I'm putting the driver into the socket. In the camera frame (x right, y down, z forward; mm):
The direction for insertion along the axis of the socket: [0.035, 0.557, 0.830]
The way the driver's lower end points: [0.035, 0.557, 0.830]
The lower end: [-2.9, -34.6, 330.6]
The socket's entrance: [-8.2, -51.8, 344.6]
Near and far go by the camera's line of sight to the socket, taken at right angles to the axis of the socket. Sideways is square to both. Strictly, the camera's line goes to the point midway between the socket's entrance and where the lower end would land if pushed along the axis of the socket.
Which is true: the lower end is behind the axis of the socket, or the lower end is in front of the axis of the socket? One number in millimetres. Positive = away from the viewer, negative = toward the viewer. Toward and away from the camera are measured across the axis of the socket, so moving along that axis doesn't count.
-22.3
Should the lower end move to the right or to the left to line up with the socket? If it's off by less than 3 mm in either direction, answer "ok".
Left
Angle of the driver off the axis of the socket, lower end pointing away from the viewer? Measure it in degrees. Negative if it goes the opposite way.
0
